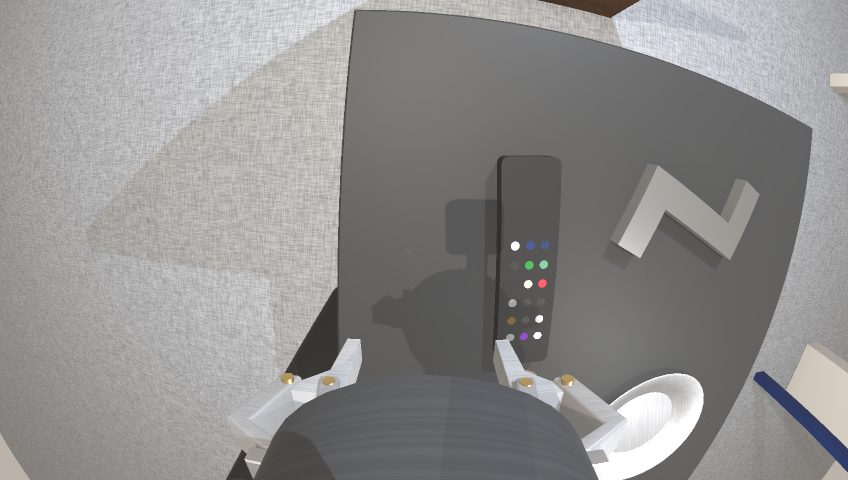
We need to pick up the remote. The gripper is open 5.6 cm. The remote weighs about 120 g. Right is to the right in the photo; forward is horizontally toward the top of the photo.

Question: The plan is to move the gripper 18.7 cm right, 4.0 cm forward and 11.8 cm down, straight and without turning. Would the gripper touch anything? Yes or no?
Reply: No
